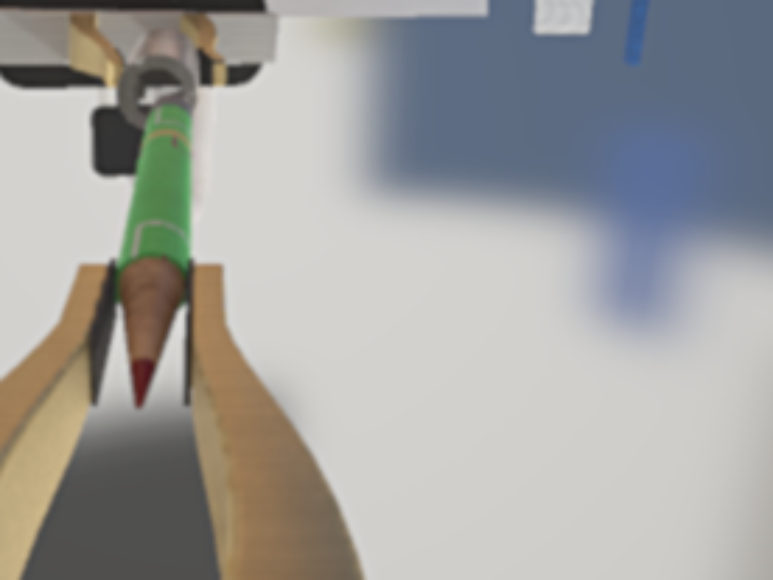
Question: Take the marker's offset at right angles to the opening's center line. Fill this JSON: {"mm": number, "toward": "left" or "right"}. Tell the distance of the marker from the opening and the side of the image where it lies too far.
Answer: {"mm": 6, "toward": "right"}

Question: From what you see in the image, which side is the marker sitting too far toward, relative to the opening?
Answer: The right

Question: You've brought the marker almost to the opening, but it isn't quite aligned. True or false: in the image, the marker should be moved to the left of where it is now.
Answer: True
